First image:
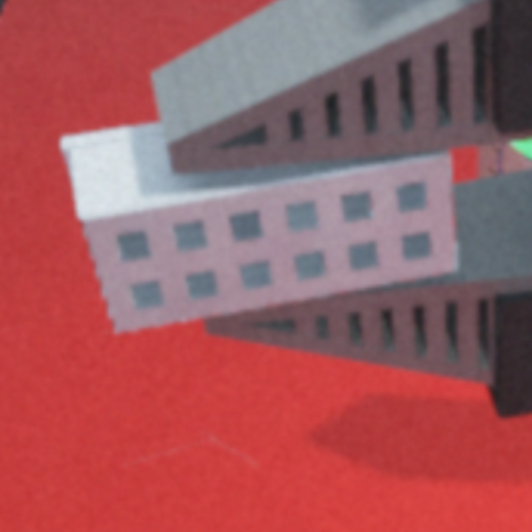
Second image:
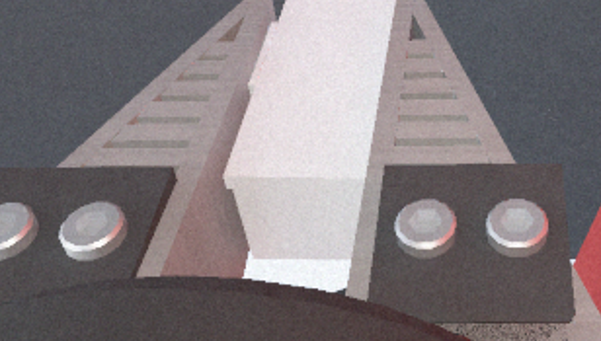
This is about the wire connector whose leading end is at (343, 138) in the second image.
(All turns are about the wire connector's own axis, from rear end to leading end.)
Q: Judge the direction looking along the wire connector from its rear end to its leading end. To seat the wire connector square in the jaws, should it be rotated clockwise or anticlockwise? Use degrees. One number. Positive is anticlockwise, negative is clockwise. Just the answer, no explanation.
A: 1.7
